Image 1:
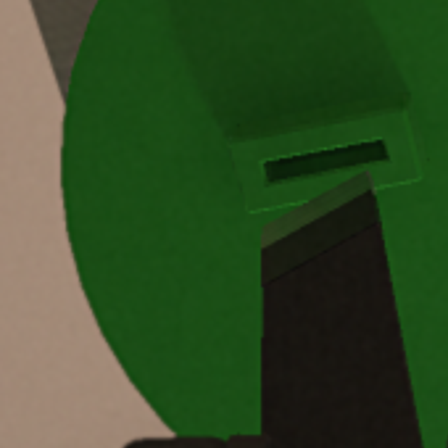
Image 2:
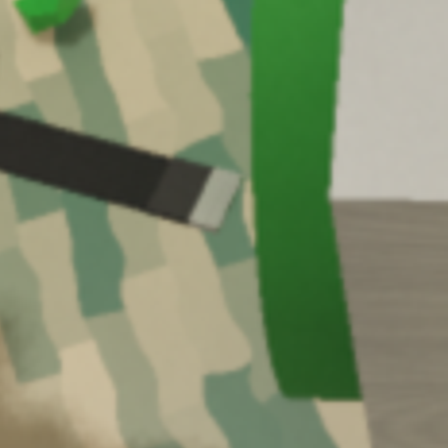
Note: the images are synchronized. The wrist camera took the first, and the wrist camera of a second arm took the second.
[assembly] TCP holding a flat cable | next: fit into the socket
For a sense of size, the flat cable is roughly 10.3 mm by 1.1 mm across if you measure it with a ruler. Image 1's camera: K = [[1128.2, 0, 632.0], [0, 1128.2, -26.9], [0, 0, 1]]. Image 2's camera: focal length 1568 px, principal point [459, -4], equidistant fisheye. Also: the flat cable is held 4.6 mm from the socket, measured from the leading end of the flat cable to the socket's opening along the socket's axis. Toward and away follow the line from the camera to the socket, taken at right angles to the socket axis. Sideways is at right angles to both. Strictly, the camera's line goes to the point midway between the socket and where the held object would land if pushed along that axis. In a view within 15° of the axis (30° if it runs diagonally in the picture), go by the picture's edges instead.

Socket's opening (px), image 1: [324, 161]
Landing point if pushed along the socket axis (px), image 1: [328, 180]
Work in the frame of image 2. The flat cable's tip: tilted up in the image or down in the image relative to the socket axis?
Down
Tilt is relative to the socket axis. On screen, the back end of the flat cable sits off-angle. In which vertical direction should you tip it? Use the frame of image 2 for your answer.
Down
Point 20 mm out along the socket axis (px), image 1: [271, 272]
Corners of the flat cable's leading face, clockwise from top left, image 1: [261, 226], [367, 169], [373, 178], [268, 236]
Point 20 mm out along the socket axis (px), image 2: [119, 206]
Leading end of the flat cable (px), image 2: [230, 204]
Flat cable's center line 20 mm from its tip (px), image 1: [328, 327]
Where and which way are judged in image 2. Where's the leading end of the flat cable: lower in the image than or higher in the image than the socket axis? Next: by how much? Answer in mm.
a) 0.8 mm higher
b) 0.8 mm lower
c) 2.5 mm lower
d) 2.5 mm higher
a
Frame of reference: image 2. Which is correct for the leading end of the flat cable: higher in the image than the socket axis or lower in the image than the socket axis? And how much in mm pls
0.8 mm higher
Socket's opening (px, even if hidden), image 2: [266, 210]
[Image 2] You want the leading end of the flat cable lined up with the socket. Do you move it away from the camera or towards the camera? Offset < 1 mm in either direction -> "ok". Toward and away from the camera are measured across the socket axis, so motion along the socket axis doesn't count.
Away
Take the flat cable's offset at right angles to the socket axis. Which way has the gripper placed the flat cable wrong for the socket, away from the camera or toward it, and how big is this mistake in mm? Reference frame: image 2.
Toward the camera, 1.7 mm.
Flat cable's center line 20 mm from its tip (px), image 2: [90, 166]
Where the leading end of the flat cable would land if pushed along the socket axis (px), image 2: [265, 204]
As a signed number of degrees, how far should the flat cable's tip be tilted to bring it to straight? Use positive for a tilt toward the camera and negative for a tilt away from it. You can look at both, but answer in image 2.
-3°
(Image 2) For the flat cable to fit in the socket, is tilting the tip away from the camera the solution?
Yes
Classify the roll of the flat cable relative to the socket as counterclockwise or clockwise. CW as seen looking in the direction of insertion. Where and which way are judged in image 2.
Counterclockwise
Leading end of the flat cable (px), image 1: [317, 202]
